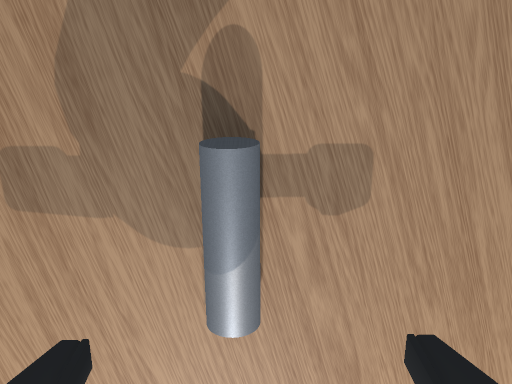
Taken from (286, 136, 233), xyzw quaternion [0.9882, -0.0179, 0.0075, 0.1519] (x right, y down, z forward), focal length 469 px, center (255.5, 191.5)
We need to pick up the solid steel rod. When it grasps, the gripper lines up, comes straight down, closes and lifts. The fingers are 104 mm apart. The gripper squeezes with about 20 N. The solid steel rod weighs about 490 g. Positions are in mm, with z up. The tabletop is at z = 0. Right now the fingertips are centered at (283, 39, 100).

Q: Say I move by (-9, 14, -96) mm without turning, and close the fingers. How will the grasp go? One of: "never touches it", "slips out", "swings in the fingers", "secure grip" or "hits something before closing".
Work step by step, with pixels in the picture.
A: Open fingertips: (128, 213) and (329, 211)
Their height above the table: 4 mm
Way in: clear.
The fingers overlap it by 25 mm from their tips.
Width at the pads: 28 mm
Once gripped, the pads press on it head-on.
Weight: about 490 g
Center of mass: (231, 237), 10 mm horizontally from the middle of where it's gripped
The pads can hold that.
Answer: secure grip

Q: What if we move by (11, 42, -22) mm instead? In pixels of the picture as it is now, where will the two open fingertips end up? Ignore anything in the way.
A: (125, 210) and (422, 207)
